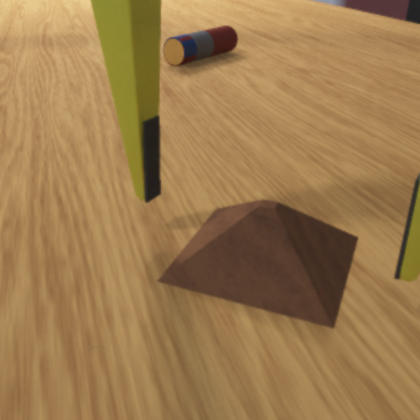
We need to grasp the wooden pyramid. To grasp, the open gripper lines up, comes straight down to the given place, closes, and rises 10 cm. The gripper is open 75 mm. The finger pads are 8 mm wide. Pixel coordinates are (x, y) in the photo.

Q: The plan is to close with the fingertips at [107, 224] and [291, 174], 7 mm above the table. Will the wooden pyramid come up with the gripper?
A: No
